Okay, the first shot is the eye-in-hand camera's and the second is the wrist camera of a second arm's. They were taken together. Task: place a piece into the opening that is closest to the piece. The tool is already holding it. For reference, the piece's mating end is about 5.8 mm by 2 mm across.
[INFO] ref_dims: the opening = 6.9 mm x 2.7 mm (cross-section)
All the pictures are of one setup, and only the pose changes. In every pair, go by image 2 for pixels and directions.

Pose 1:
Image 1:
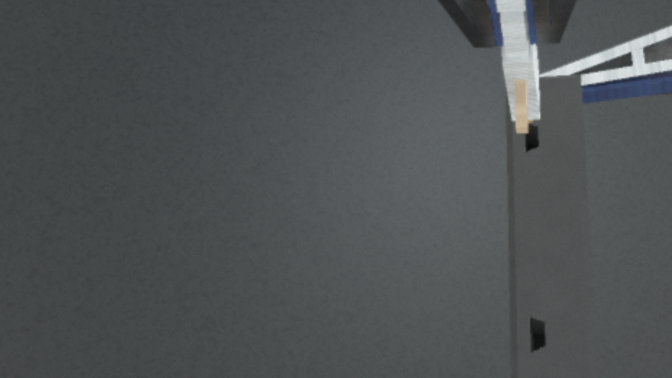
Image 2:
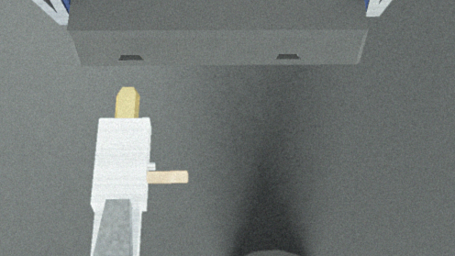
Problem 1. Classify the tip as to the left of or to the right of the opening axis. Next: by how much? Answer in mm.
0.0 mm
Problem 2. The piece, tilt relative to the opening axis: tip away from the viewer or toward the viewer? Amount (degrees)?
0°
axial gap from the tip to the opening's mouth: 9.2 mm

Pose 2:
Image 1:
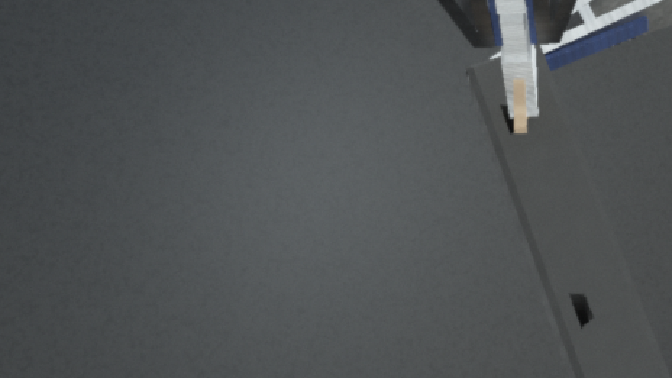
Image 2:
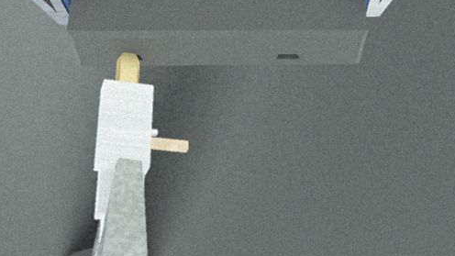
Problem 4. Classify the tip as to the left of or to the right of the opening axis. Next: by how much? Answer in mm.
0.4 mm left
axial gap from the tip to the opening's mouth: 0.8 mm

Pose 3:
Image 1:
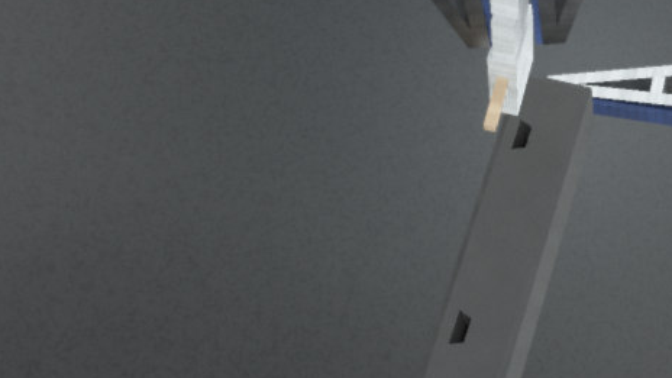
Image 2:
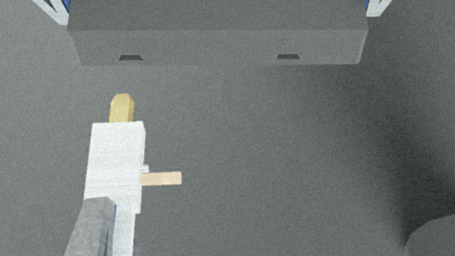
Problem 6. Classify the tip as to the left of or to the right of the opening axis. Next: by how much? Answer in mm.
1.3 mm left
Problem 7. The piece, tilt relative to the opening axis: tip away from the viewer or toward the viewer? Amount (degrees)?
5° away
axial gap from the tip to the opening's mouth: 10.2 mm

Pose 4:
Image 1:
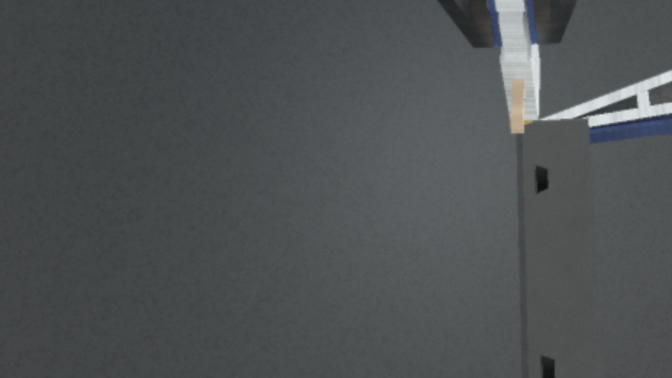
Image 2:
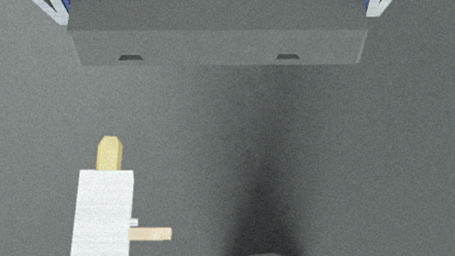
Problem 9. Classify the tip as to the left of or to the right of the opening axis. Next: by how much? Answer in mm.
3.3 mm left
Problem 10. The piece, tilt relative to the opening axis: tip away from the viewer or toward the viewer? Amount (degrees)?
0°
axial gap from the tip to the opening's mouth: 22.4 mm

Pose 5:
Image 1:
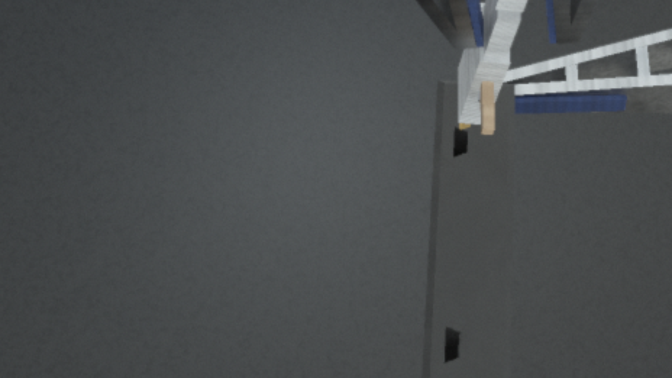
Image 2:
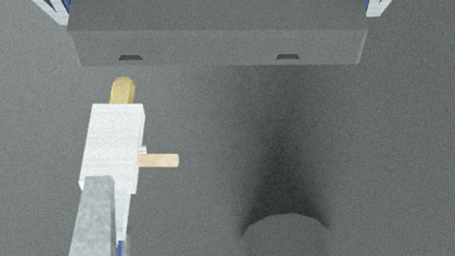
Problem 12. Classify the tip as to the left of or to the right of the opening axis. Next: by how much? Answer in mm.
1.3 mm left
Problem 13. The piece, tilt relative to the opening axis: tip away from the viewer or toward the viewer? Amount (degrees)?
7° away
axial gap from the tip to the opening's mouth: 6.4 mm

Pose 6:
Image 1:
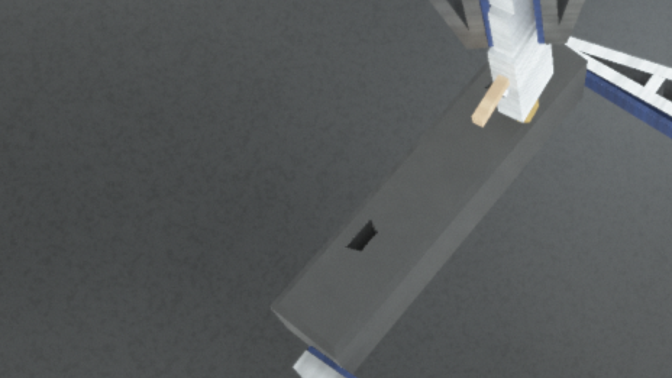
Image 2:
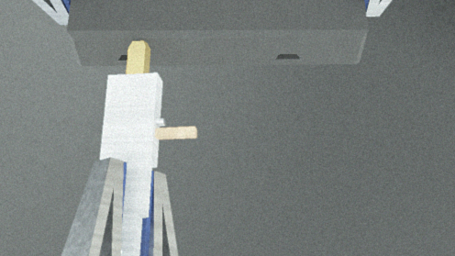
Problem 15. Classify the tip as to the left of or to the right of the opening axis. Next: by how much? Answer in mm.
1.7 mm right
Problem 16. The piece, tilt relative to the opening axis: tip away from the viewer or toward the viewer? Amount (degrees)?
7° toward
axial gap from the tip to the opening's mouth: 1.4 mm
